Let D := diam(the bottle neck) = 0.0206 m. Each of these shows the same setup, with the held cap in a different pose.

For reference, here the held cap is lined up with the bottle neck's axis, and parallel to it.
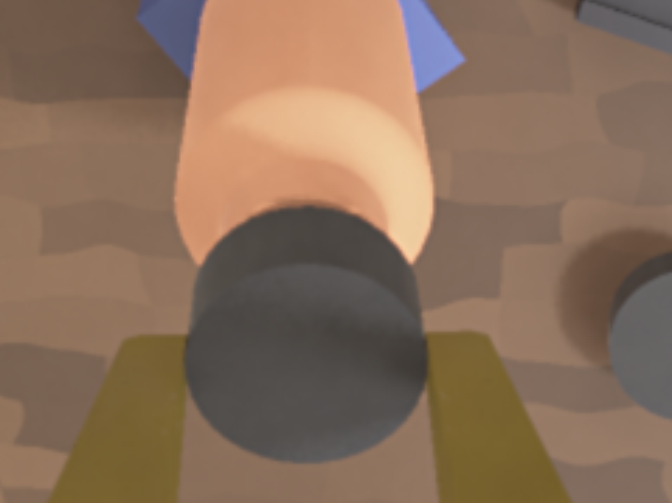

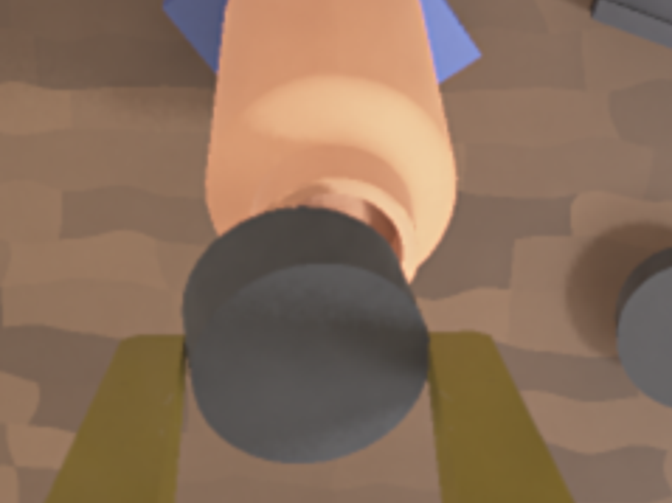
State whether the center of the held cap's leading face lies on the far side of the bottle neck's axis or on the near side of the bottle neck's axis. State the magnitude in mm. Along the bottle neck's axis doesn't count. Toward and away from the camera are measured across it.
Near side, 1.2 mm
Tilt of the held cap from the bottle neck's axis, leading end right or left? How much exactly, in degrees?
Left, 8°
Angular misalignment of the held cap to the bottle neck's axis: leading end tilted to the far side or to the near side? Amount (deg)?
0°
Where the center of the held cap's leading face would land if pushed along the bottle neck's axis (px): (294, 247)
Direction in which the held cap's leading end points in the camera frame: [-0.16, -0.55, 0.82]

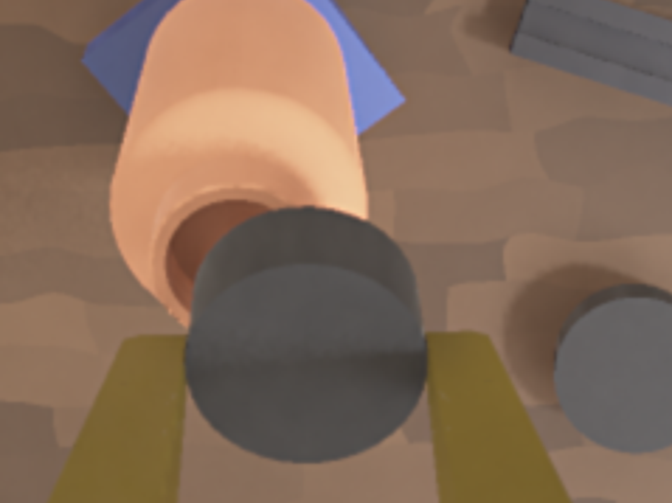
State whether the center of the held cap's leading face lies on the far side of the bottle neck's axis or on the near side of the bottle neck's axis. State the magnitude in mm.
Far side, 1.2 mm
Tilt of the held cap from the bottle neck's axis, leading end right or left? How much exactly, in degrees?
Right, 1°
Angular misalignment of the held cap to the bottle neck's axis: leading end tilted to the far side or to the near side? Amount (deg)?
Near side, 6°
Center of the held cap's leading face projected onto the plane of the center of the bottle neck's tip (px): (304, 275)
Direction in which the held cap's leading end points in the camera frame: [-0.01, -0.55, 0.83]

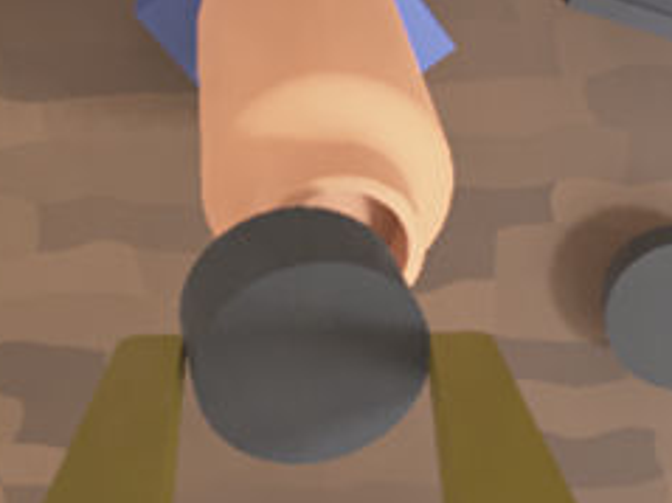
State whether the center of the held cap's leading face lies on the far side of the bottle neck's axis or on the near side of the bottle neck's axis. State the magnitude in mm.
Near side, 1.5 mm
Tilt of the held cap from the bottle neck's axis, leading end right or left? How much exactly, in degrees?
Left, 7°
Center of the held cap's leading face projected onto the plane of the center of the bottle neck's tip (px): (284, 251)
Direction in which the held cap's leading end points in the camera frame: [-0.20, -0.54, 0.82]
